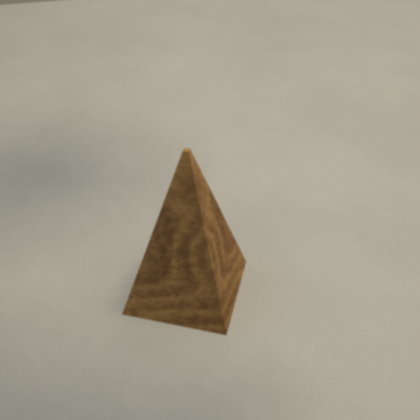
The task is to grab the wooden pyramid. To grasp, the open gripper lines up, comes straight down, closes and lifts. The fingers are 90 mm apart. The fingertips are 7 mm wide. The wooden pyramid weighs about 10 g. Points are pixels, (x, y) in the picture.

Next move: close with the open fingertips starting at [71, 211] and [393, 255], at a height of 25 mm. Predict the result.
It's held firmly, and lifts cleanly.
